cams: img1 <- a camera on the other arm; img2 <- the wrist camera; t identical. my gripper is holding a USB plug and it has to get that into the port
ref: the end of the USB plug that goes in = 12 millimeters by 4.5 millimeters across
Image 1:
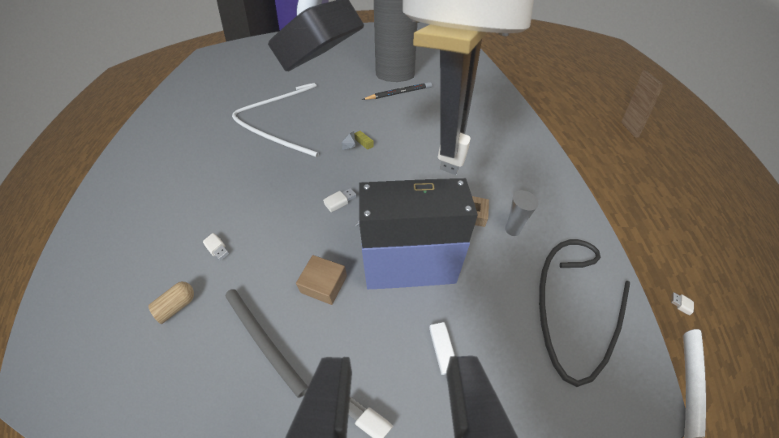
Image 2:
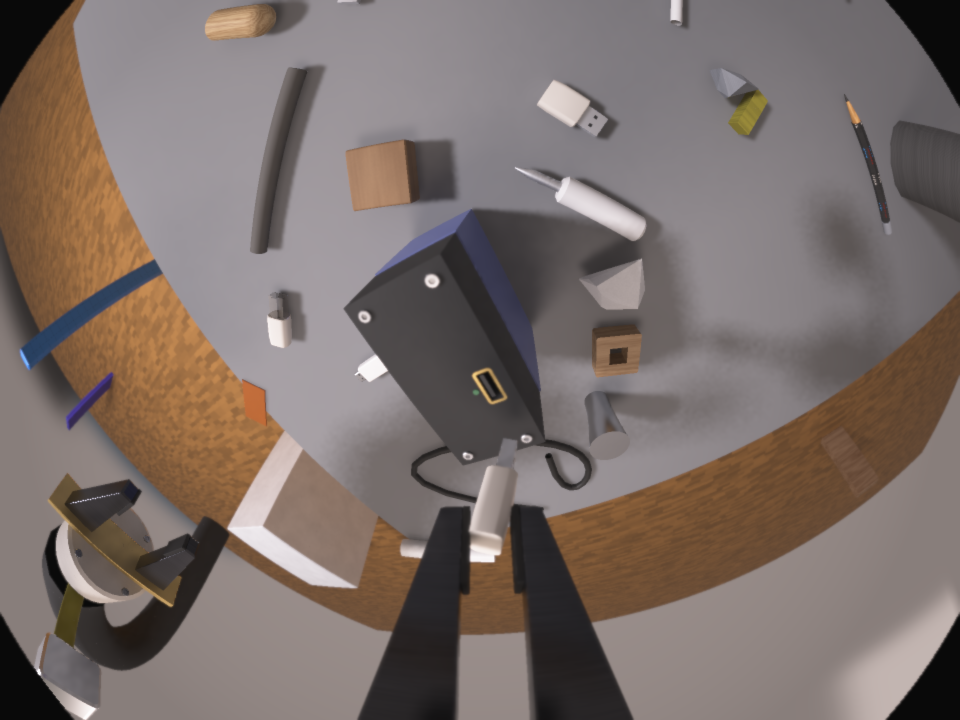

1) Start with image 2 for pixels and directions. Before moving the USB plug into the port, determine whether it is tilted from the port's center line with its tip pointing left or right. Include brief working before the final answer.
Tip at [509, 450]
30 mm back along its center line: [487, 534]
If it were straight, that would be at [508, 533]
The difference has a component of 20.7 px left
At about 3.78 px/mm, that's 20.7 / 3.78 = 5.5 mm
Its back end leans asin(5.5 / 30) = 11° that way, so its tip points right
Answer: Right
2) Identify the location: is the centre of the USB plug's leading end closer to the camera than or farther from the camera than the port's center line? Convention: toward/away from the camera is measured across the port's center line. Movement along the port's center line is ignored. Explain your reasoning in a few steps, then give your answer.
Image 2: tip at [509, 450], port at [490, 386]
Image 1: tip at [448, 169], port at [424, 186]
Let g be the gap along the axis, d the offset away from image 2's camera, and s the offset to the right in image 2
s ≈ 7.0 mm
In image 2 it looks 20.0 mm out along the axis: 0.61 g + 0.79 d - 0.04 s = 20.0
In image 1 it looks 13.1 mm out along the axis: 0.72 g - 0.17 d + 0.67 s = 13.1
Solving: g = 15.0 mm, d = 14.1 mm
Answer: Farther
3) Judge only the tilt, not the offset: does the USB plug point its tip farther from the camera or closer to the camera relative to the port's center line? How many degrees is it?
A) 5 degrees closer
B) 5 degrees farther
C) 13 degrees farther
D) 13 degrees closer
A
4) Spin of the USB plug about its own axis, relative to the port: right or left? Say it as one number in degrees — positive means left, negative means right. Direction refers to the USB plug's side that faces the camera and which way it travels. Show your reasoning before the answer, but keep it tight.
Across its tip, its midline runs from [502, 449] to [516, 451]
Matched to the port, that would run from [503, 451] to [515, 449]
So it's rolled about 27° right
Answer: -27
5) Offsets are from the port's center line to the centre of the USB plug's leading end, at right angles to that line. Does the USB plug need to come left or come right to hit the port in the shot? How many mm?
Left, 7.0 mm
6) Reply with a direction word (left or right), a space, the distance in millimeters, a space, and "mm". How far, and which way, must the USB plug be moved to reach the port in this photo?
left 7.0 mm
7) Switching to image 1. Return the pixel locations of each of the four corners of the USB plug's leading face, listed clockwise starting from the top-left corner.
[441, 164], [457, 170], [455, 175], [439, 169]
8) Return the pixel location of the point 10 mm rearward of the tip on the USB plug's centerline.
[450, 160]
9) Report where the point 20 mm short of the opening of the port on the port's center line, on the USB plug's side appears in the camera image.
[426, 164]
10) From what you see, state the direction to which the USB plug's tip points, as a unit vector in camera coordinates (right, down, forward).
[0.00, 0.48, 0.88]
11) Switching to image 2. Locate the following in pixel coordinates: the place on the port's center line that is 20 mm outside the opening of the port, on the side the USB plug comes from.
[487, 429]
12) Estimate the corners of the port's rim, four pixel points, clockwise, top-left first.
[475, 375], [488, 370], [504, 397], [491, 402]
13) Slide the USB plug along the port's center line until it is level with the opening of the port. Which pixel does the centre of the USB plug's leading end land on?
[509, 418]
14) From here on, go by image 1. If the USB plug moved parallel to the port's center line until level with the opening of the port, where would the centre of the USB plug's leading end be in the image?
[445, 185]
